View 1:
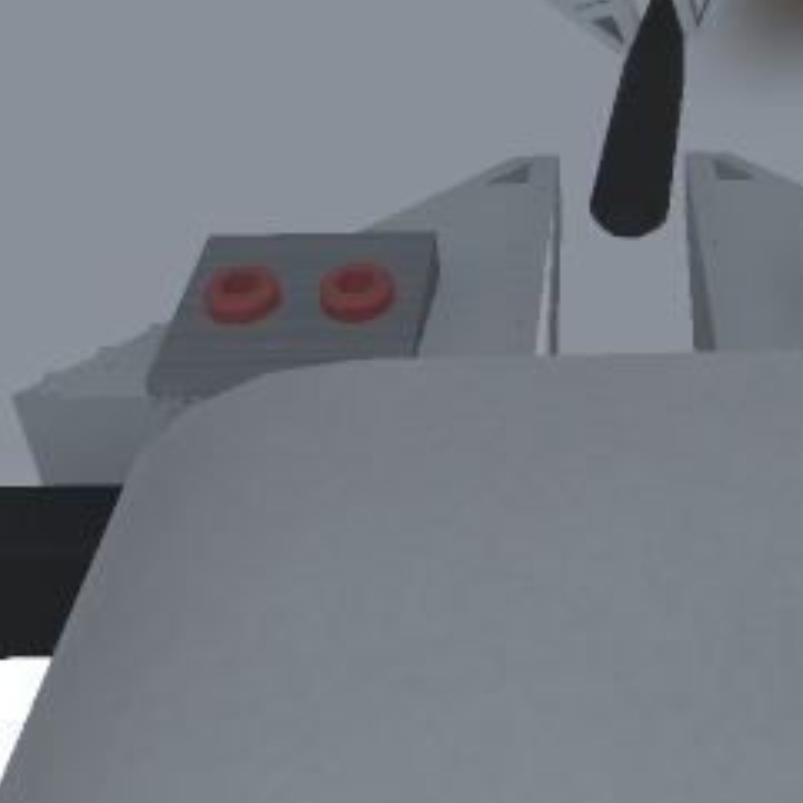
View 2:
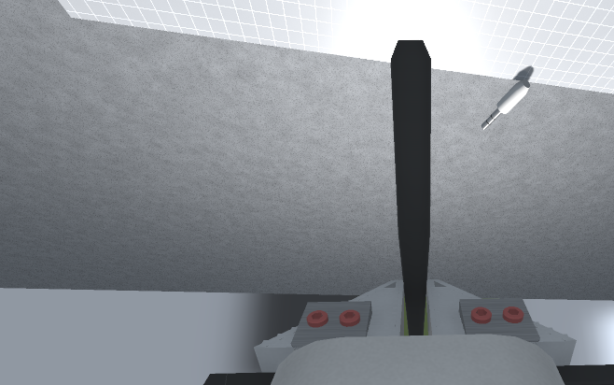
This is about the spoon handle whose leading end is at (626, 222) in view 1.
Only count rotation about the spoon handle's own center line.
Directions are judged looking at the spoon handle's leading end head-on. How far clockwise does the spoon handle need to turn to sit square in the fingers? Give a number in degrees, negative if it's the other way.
-18
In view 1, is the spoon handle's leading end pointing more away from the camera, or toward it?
toward
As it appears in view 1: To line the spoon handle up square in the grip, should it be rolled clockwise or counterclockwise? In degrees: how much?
counterclockwise, 18 degrees
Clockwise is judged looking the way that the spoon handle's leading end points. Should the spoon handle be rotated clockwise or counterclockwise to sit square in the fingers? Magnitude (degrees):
clockwise, 18 degrees
